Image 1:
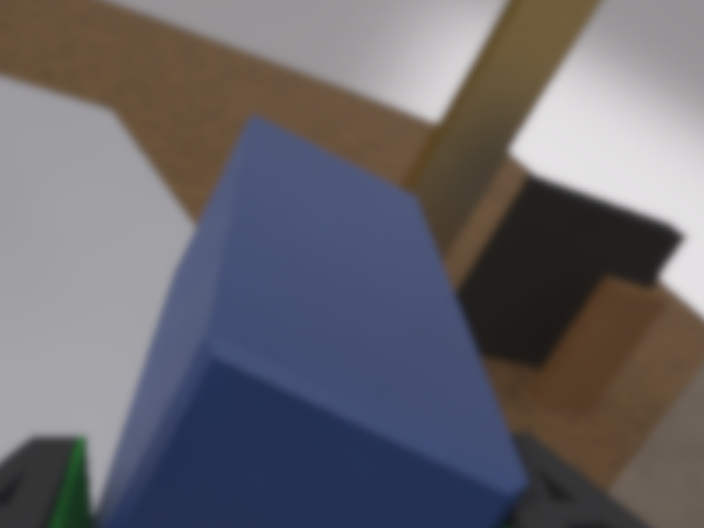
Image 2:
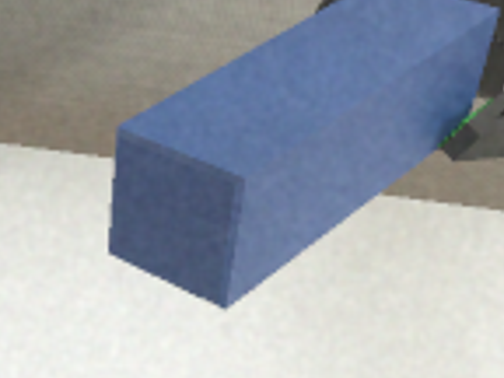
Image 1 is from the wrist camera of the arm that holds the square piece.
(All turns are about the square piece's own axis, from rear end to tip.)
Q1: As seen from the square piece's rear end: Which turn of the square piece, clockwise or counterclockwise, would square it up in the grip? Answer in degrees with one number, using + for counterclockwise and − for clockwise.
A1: 27

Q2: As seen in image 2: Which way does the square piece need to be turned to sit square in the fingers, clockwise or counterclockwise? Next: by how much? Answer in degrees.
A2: Clockwise, 27 degrees

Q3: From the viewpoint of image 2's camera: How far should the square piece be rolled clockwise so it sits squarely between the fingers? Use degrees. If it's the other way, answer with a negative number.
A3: 27
